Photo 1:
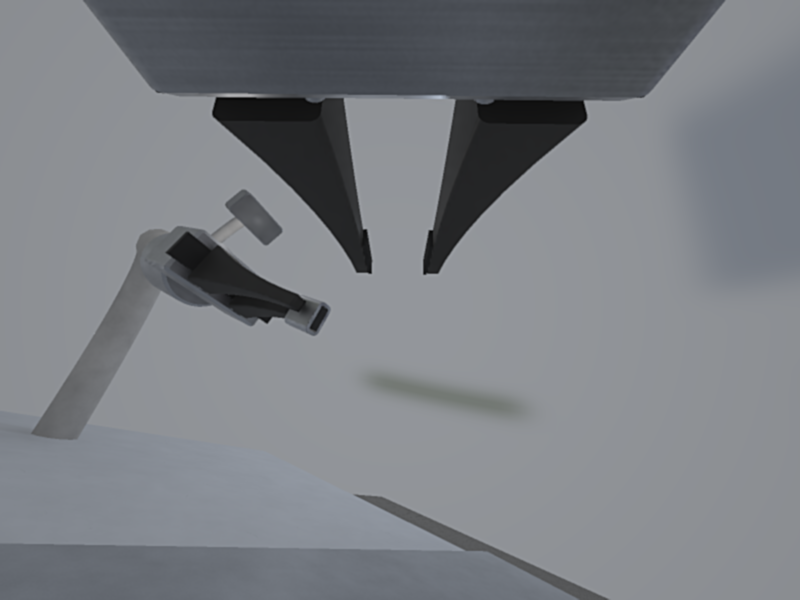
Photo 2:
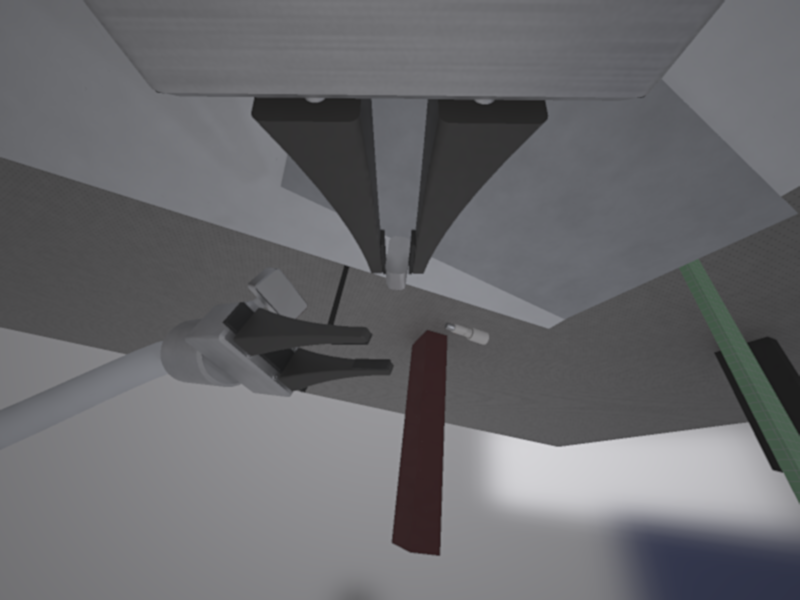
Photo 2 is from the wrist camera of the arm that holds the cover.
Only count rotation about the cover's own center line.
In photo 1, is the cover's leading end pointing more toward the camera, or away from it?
Toward
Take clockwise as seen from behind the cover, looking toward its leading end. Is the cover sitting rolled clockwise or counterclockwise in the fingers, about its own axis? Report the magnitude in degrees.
6° clockwise
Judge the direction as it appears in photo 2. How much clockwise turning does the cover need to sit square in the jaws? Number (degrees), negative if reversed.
-6
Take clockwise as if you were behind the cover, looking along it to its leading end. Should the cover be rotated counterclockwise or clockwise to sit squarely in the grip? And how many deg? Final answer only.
6° counterclockwise
